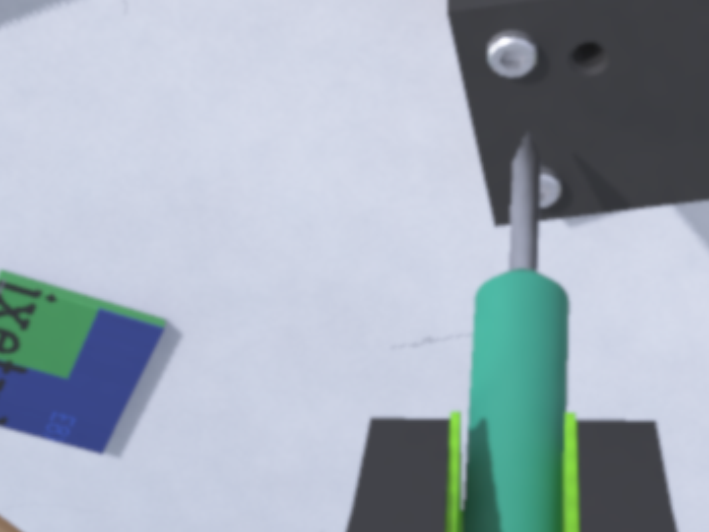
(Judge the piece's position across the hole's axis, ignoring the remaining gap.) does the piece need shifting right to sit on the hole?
yes

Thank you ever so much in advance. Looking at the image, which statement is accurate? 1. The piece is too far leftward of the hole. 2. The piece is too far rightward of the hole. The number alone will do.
1

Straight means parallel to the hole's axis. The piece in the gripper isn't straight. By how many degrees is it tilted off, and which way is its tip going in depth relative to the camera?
6°, tip toward the camera

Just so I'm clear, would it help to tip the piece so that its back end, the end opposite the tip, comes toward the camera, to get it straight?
Yes

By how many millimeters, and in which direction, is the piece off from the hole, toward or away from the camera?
5.2 mm away from the camera

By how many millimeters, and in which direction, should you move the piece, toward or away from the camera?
5.2 mm toward the camera

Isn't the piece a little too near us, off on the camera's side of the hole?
No

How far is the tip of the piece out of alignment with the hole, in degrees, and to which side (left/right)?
3 degrees, right

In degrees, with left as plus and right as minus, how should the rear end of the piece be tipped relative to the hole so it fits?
-3°
